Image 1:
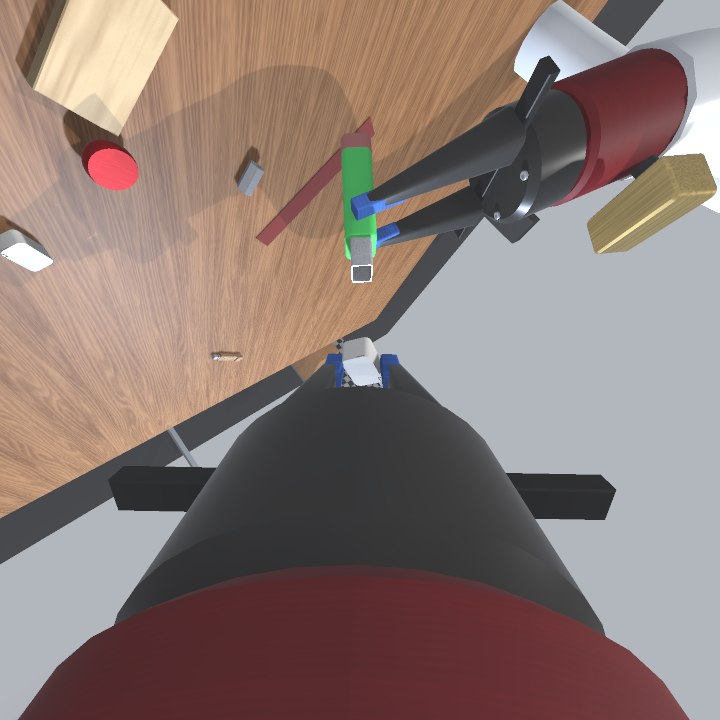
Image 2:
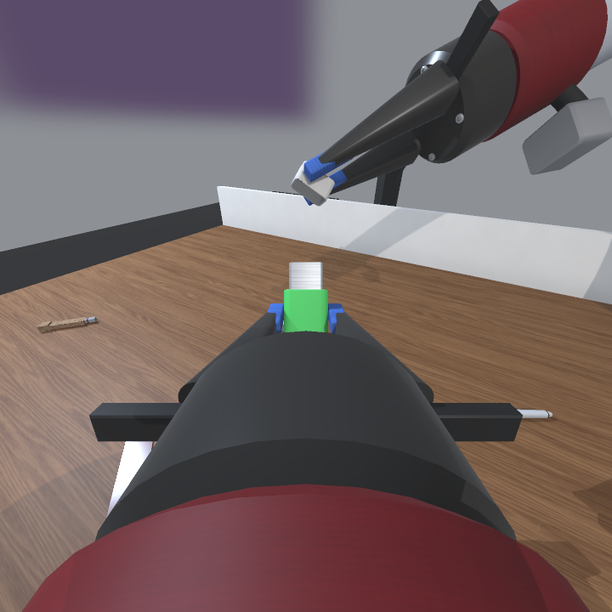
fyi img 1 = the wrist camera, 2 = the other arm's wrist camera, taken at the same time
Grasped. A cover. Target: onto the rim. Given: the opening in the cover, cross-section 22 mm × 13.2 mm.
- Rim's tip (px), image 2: (305, 264)

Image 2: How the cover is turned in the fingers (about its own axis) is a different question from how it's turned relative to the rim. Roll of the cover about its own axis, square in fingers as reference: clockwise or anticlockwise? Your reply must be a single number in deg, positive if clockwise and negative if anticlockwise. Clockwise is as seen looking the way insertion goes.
-21
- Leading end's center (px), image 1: (362, 352)
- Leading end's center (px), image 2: (308, 193)
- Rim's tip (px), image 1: (361, 274)
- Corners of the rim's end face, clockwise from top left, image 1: (351, 265), (373, 264), (371, 281), (351, 282)
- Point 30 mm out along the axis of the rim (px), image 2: (305, 218)

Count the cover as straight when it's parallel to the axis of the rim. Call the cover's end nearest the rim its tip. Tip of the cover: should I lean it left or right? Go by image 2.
Right.

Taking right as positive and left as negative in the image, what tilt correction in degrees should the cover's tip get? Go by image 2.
26°
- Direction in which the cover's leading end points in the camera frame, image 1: [0.02, -0.79, 0.62]

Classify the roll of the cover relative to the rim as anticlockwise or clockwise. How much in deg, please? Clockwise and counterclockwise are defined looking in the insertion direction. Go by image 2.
21° anticlockwise
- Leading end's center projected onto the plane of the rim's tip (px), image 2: (308, 265)
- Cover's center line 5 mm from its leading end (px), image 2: (311, 186)
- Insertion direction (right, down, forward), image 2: [0.00, 1.00, -0.06]
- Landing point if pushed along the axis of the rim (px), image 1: (358, 273)

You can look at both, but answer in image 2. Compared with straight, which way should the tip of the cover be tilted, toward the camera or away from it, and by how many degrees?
Away from the camera, 4°

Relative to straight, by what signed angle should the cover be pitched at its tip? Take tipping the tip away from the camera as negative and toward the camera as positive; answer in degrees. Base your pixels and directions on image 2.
-4°

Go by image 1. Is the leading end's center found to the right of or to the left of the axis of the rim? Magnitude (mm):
1.8 mm left

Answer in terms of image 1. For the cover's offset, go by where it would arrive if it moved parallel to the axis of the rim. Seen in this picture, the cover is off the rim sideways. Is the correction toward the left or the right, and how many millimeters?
Toward the right, 1.8 mm
